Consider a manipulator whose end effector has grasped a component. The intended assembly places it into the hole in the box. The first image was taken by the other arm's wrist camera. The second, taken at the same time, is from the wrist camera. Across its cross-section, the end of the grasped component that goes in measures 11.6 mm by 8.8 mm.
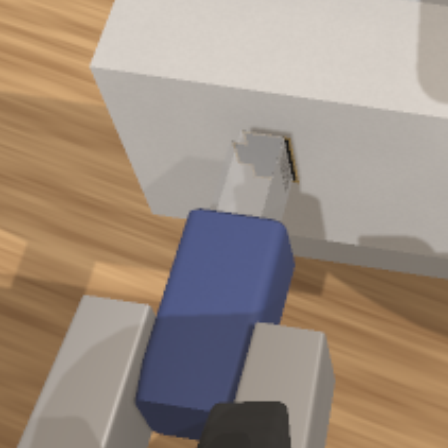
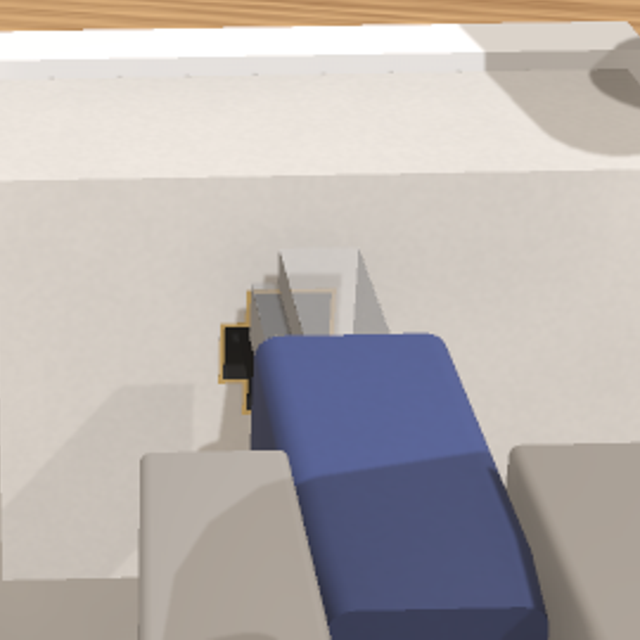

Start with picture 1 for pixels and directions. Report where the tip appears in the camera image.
[267, 154]

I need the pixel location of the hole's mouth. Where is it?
[271, 157]

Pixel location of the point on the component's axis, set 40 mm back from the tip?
[200, 387]

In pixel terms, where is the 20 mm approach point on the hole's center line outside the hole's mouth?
[241, 263]

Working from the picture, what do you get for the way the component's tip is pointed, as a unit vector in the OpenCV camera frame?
[0.16, -0.89, 0.43]

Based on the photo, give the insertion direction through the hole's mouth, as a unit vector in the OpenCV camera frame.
[0.16, -0.89, 0.43]

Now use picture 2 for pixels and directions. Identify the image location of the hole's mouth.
[288, 352]

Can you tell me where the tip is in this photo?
[315, 306]

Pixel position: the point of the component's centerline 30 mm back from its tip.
[383, 531]

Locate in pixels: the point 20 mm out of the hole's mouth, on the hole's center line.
[325, 491]

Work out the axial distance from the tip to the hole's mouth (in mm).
4 mm

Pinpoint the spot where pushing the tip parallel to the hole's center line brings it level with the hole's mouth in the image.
[307, 282]

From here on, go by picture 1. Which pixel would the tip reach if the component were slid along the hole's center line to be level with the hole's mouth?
[274, 133]

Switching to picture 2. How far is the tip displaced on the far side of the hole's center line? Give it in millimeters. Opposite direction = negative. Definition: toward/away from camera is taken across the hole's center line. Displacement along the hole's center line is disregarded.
-6

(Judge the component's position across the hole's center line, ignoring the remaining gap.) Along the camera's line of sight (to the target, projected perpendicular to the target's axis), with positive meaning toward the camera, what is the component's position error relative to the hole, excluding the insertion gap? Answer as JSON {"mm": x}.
{"mm": 6}

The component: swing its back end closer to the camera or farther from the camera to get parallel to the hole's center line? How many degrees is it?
0.0°

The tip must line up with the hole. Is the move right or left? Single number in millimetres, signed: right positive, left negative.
-3

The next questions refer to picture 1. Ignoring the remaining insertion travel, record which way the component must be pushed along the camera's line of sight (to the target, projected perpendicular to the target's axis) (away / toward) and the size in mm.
Away, 7 mm

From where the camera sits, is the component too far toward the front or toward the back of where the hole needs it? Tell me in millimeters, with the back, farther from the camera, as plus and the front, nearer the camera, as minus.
-7 mm
